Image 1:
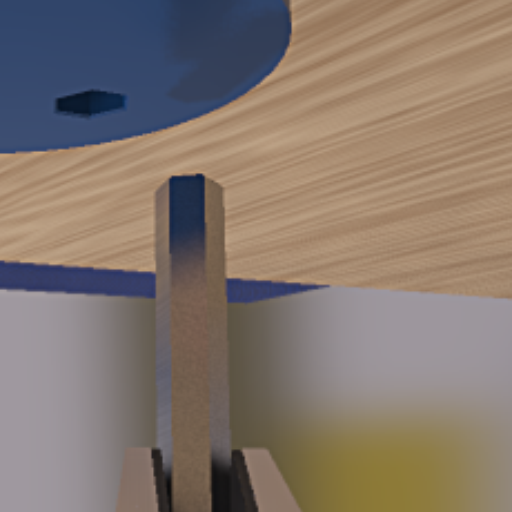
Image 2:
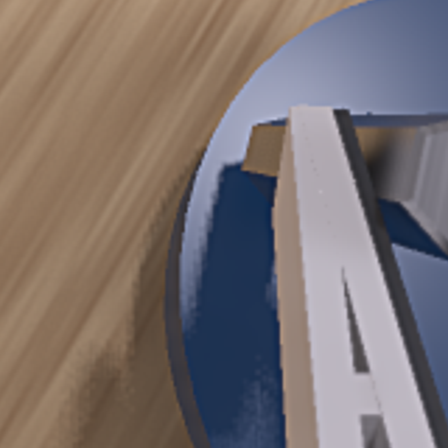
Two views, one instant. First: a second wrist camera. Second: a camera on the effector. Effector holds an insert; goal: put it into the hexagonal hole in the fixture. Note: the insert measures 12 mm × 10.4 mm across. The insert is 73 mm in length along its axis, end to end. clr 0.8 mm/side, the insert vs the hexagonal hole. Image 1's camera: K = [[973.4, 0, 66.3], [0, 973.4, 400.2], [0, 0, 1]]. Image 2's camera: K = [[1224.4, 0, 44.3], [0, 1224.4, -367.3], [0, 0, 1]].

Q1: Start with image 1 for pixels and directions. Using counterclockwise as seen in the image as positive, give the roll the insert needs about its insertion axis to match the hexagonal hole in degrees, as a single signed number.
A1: 18
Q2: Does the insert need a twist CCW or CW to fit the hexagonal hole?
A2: It needs an 18° twist CCW.
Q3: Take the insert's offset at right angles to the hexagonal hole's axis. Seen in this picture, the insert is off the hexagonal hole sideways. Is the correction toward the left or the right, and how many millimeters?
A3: Toward the left, 16 mm
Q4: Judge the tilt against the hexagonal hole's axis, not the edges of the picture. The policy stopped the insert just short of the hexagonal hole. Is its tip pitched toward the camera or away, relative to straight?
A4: Its tip is pitched away from the camera.
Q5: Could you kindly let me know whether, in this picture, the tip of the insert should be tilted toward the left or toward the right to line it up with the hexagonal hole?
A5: The tip should be tilted toward the left.
